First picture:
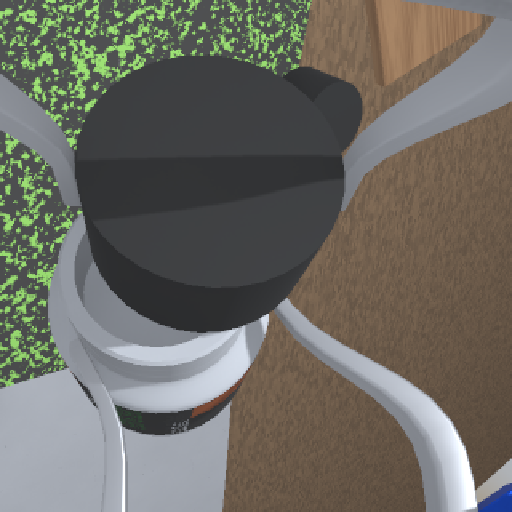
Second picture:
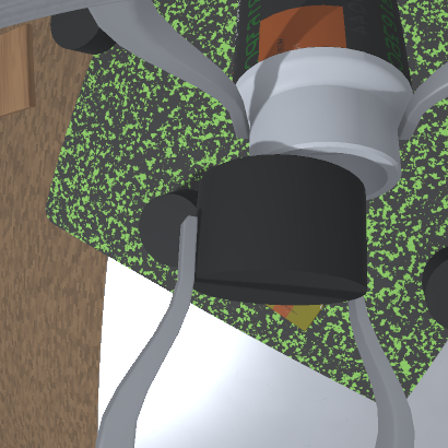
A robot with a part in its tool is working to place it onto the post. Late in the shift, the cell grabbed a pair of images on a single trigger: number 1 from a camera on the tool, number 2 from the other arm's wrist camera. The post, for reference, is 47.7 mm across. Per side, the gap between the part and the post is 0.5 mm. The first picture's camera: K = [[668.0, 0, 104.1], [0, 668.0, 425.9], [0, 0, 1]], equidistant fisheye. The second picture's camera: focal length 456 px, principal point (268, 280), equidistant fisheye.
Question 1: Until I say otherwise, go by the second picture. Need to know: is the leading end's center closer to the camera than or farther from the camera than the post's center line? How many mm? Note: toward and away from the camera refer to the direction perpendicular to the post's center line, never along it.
3 mm farther

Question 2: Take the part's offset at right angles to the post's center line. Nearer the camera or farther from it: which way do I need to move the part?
Nearer the camera.

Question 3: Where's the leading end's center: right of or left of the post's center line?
left

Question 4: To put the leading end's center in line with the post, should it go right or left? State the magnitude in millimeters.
13 mm right

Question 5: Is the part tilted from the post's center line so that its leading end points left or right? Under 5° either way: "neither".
neither

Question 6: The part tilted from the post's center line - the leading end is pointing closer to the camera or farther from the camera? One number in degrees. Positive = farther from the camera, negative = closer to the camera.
+2

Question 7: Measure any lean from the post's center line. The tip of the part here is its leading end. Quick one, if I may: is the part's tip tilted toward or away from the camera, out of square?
Away

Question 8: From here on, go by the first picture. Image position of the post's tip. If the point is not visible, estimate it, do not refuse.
(156, 266)

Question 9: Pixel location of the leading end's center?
(199, 225)

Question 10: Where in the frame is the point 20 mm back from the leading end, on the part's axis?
(207, 186)

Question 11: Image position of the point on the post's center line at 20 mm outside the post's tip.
(155, 232)

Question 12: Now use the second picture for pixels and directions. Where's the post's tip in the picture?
(325, 180)

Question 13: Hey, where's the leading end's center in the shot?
(282, 192)

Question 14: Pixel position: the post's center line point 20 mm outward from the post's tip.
(326, 242)

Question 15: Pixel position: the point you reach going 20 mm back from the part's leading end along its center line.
(279, 253)

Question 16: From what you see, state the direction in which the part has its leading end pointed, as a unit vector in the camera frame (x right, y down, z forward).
[0.04, -0.98, 0.21]

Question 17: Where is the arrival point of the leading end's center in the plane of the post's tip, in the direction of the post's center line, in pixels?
(282, 184)

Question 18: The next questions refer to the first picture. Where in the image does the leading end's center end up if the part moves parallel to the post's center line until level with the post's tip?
(199, 230)
